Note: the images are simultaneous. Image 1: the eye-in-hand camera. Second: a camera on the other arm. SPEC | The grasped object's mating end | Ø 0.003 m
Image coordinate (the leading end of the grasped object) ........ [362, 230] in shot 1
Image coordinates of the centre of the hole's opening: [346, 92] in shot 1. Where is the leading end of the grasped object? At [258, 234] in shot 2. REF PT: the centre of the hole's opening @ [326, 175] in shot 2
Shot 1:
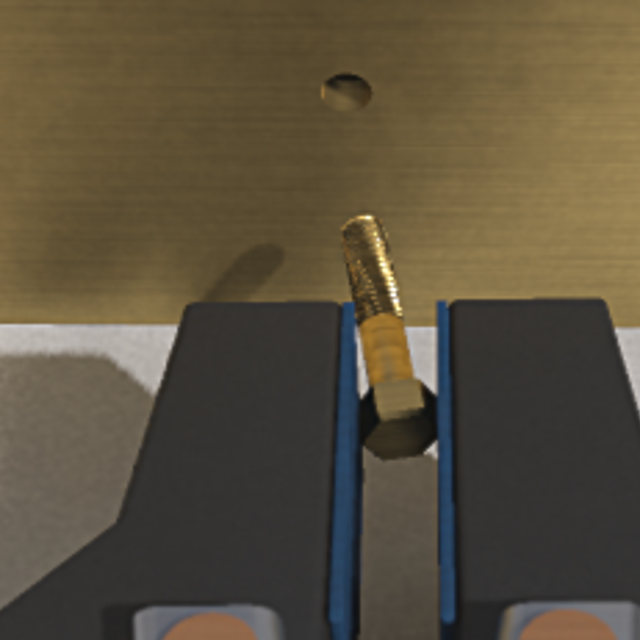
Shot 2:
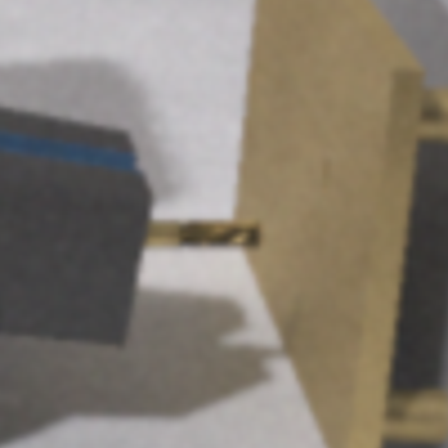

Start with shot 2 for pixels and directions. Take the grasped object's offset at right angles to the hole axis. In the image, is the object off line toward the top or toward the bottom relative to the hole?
Toward the bottom
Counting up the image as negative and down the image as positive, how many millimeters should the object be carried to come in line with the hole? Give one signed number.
-6.2 mm
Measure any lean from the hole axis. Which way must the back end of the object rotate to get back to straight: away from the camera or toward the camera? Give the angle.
Away from the camera, 9°
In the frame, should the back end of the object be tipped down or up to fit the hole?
up
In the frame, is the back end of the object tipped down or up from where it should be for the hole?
down
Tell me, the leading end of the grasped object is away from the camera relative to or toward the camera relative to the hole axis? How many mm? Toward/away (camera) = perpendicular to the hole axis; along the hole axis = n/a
0.9 mm away
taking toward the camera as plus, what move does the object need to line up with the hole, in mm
+0.9 mm
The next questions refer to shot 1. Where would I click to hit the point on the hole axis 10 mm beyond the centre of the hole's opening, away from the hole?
[343, 203]
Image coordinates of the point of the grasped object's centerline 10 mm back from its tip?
[385, 347]
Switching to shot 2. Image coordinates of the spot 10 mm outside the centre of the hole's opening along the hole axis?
[226, 170]
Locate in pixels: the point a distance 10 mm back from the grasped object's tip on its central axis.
[161, 234]
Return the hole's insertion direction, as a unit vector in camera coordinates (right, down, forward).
[0.98, 0.04, 0.19]
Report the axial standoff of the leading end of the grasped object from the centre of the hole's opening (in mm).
6.4
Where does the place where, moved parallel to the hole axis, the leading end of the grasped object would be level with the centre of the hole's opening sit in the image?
[321, 237]
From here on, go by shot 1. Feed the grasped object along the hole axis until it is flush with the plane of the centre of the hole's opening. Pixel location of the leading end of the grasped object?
[364, 161]
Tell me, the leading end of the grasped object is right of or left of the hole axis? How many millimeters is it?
1.3 mm right
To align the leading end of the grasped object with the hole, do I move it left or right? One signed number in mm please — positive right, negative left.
-1.3
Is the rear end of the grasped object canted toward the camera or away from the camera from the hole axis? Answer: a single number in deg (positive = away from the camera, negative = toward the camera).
-1
